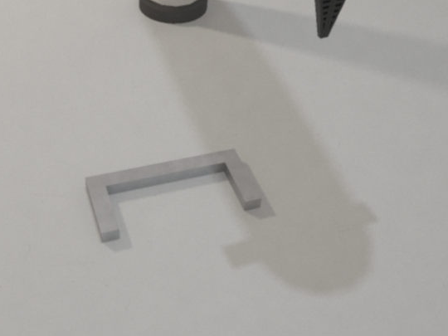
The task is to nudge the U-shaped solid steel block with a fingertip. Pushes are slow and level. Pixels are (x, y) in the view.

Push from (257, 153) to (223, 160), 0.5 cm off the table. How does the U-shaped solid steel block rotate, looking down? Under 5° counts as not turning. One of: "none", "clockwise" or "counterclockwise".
none
